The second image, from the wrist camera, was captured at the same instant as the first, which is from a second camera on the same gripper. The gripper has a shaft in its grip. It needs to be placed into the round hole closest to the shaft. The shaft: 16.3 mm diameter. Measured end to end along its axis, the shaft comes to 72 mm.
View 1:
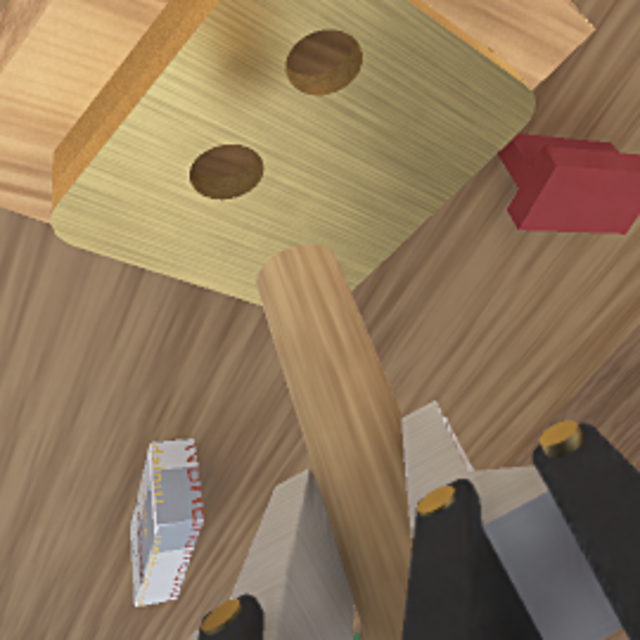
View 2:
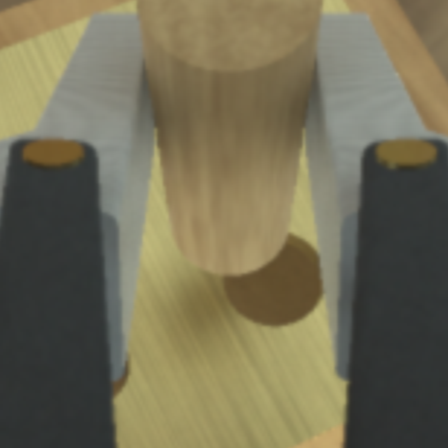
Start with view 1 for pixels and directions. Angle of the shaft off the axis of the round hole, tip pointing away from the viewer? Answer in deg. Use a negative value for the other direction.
-1
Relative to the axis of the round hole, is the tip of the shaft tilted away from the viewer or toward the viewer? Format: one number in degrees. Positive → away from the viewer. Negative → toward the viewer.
-1
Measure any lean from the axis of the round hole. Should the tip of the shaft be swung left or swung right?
It should be swung right.
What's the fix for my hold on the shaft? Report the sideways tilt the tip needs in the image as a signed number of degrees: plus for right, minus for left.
4°
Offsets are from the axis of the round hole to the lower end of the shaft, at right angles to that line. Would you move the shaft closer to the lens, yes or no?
No
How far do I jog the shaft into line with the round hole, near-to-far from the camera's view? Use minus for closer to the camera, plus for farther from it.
+1 mm
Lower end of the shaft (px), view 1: (297, 273)
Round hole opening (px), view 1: (227, 172)
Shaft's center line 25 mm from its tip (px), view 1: (337, 383)
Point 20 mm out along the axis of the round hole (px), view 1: (241, 237)
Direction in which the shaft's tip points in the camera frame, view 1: [-0.34, -0.64, 0.69]
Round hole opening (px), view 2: (274, 278)
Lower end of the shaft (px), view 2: (229, 219)
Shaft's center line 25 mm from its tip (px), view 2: (229, 161)
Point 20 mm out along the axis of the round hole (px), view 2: (286, 252)
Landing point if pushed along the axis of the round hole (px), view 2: (218, 267)
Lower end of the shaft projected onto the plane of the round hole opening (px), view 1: (266, 159)
